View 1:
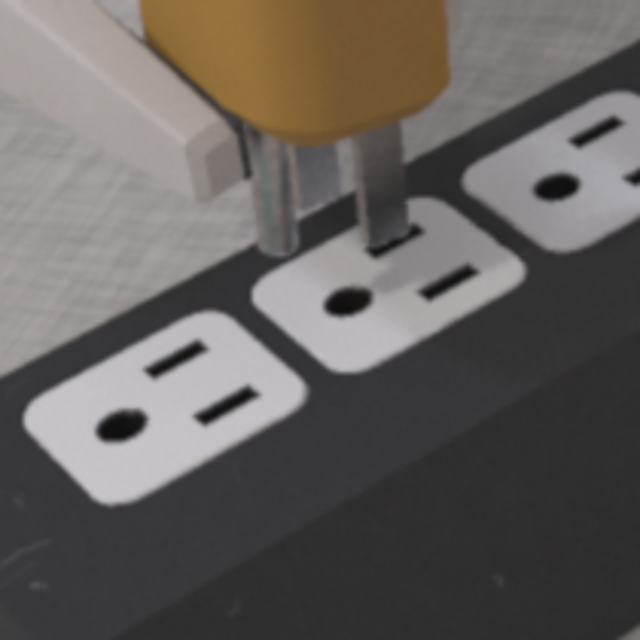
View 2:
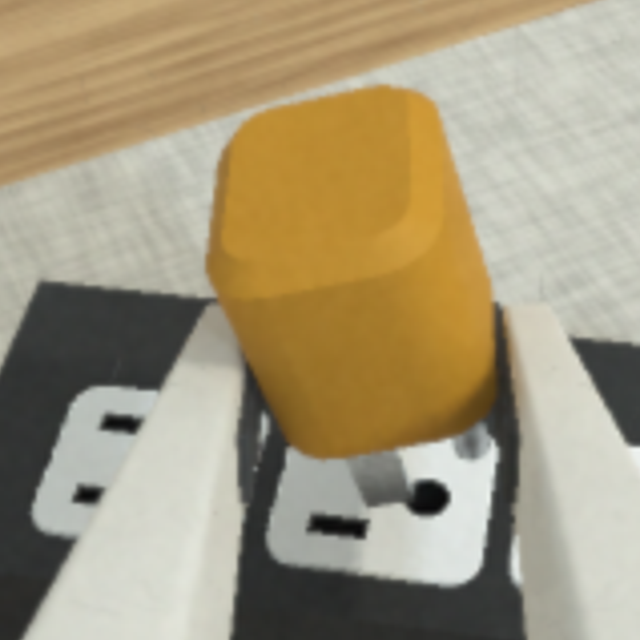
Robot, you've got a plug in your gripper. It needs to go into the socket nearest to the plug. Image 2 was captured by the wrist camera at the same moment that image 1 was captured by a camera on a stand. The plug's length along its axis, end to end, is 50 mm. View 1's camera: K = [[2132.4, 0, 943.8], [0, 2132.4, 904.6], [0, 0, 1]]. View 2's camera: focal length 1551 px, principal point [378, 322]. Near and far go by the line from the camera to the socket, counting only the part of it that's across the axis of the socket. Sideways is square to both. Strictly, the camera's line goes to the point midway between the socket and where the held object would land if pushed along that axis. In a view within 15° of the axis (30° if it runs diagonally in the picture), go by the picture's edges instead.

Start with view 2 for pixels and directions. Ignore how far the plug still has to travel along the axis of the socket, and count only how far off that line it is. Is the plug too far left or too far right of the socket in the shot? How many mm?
Right, 6.1 mm
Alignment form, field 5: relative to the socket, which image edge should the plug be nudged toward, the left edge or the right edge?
Left edge
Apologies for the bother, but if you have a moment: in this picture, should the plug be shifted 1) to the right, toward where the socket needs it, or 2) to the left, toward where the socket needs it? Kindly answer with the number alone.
2
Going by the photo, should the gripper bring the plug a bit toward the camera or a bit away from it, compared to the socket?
A bit away from the camera, 1.7 mm.
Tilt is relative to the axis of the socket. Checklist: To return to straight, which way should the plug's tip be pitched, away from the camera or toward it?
The tip should be pitched 2° away from the camera.
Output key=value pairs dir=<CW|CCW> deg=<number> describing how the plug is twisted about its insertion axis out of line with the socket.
dir=CCW deg=9
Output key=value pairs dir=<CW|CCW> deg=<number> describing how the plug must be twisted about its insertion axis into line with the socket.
dir=CW deg=9
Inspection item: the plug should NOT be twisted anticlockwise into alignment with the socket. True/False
True
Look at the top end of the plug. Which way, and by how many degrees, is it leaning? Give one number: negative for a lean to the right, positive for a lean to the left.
+14°
